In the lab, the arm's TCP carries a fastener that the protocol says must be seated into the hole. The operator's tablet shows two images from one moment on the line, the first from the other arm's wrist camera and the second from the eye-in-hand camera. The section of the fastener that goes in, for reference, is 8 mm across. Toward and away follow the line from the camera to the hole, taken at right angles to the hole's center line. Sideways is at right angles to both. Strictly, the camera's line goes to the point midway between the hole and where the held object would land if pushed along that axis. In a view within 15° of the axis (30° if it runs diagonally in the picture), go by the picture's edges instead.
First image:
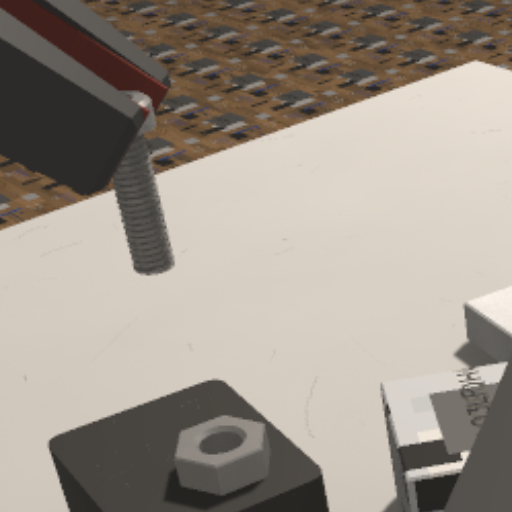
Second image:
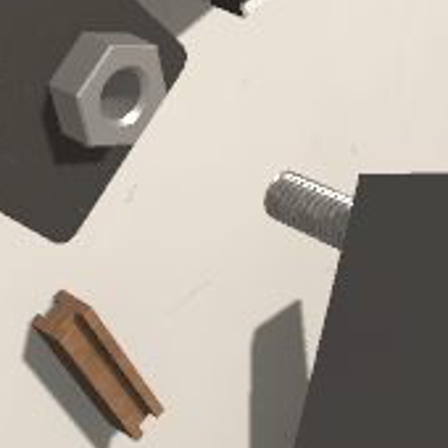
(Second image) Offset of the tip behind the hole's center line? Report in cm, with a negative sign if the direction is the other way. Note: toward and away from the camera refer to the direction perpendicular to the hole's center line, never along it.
-0.33
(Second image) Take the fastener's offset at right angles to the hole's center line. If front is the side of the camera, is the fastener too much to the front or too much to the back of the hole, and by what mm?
Too much to the front, 3.3 mm.
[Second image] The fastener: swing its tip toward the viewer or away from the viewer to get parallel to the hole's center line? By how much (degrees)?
Toward, 1°
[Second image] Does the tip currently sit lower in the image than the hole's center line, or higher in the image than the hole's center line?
Lower
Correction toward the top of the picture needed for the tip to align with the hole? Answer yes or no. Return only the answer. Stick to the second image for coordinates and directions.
Yes
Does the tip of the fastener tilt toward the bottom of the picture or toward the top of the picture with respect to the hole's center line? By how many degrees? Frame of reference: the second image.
Down, 1°
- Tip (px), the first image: (154, 267)
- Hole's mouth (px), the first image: (219, 439)
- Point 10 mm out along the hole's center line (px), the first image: (210, 399)
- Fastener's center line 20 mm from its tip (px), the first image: (130, 167)
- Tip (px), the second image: (280, 194)
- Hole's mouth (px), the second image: (124, 96)
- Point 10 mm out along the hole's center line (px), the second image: (165, 116)
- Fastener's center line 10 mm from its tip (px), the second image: (329, 216)
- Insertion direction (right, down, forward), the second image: [-0.78, -0.35, 0.51]
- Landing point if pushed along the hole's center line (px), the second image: (103, 108)
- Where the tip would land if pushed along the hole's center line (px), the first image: (197, 440)
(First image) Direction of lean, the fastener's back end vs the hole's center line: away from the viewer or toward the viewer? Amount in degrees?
Away, 2°
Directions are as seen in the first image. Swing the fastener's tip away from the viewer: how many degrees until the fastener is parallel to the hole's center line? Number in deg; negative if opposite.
+2
